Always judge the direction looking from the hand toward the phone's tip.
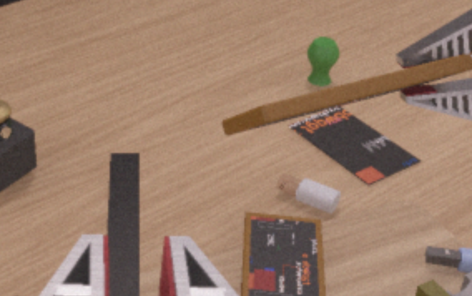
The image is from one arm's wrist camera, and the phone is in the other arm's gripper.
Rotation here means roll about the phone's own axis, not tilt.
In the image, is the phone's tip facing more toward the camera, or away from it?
Toward

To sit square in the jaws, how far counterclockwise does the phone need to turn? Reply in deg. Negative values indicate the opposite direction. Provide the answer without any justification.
+20
